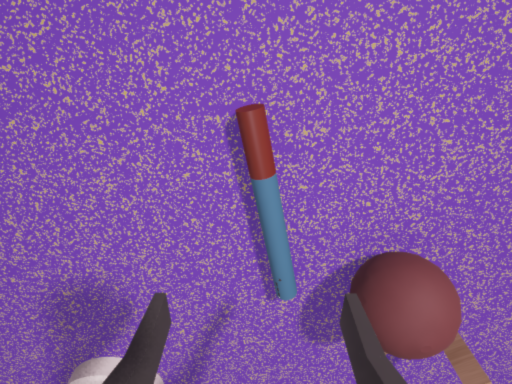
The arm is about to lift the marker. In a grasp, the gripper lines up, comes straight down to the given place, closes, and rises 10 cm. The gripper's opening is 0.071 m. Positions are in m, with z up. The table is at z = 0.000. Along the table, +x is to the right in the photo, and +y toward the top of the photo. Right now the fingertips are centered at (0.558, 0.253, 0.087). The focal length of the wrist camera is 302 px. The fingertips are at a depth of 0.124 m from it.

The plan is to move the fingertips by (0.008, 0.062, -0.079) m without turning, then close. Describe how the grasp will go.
It's held firmly, and lifts cleanly.

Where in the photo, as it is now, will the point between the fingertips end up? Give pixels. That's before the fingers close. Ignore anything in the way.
(271, 111)
